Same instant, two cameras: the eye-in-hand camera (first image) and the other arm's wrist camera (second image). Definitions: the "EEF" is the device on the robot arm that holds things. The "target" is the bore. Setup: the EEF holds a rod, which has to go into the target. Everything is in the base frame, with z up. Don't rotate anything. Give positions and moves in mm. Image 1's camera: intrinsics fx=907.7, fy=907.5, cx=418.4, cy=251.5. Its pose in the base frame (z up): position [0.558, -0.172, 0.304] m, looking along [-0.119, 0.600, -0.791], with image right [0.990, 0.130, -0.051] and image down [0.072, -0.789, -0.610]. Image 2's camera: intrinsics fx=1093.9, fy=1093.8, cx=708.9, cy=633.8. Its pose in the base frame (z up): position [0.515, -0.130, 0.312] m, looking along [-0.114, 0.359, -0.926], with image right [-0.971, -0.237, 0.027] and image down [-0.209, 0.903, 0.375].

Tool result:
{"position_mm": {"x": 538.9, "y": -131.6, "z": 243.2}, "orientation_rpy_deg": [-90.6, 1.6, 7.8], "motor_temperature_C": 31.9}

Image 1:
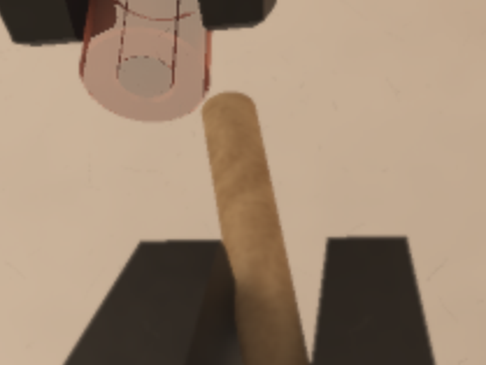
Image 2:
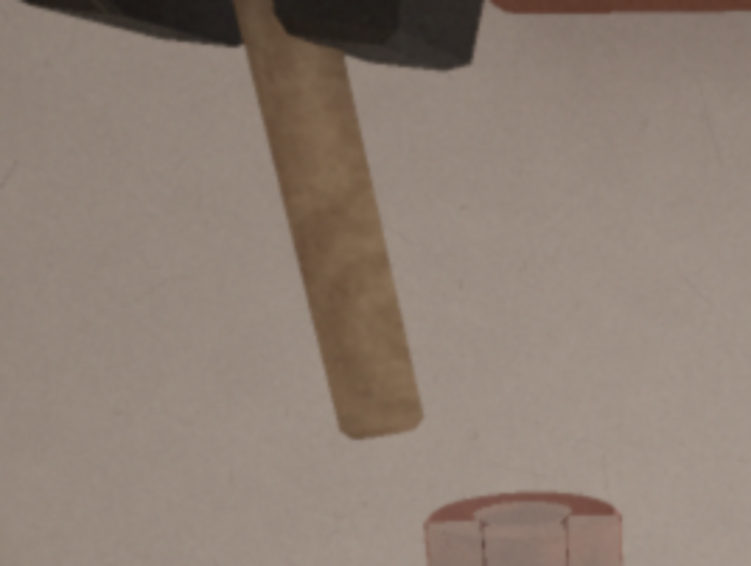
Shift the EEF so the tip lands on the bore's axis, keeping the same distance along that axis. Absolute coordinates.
{"x": 531.0, "y": -133.5, "z": 243.2}
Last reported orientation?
[-90.6, 1.6, 7.8]
